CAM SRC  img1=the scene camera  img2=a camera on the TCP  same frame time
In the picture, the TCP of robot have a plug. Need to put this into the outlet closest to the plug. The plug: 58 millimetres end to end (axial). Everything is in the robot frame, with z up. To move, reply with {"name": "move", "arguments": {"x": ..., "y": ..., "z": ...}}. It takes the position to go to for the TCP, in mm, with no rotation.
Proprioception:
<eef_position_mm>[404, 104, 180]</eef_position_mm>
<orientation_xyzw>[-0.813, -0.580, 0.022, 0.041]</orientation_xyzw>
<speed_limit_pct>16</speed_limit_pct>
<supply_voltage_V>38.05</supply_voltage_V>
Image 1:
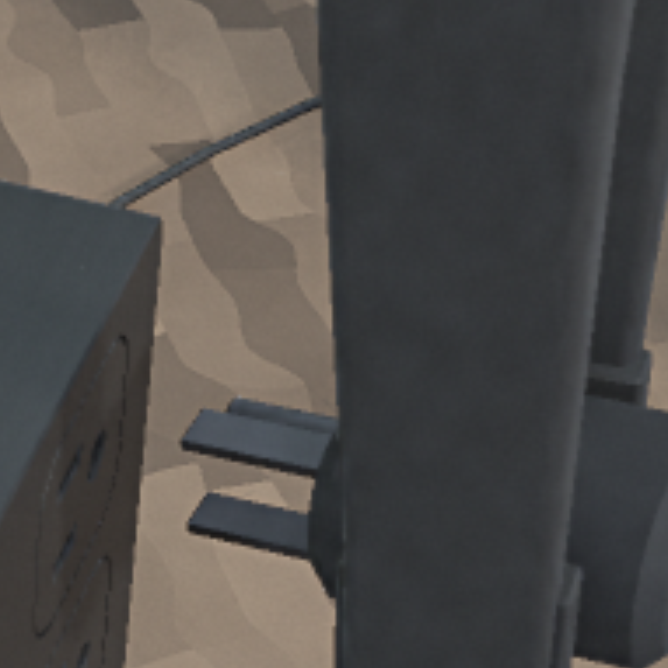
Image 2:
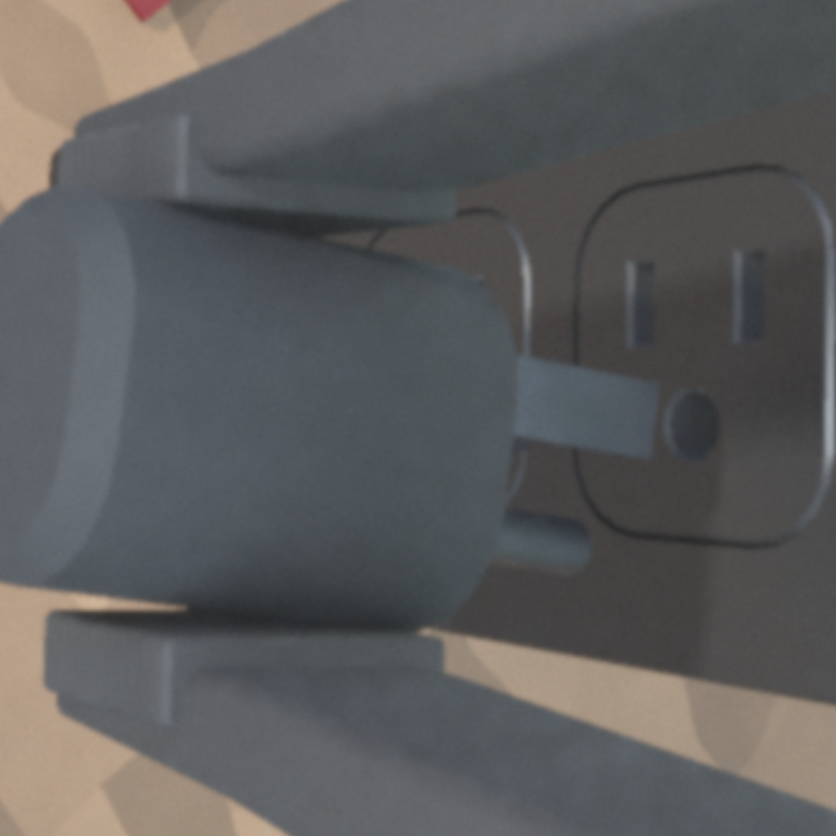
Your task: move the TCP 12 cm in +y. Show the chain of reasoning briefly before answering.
Now at [404, 104, 180]
Move by [0, 120, 0]
x: 404 + 0 = 404
y: 104 + 120 = 224
z: 180 + 0 = 180
Answer: {"name": "move", "arguments": {"x": 404, "y": 224, "z": 180}}
